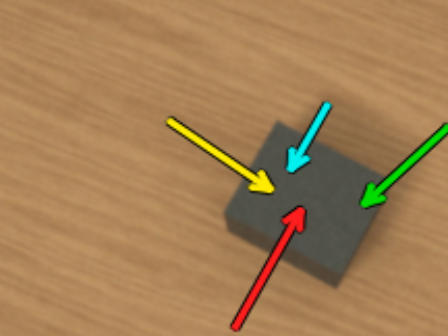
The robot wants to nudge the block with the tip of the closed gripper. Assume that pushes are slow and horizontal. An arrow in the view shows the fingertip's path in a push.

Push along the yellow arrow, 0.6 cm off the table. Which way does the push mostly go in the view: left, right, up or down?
right

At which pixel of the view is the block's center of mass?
(307, 206)

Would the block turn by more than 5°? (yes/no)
no
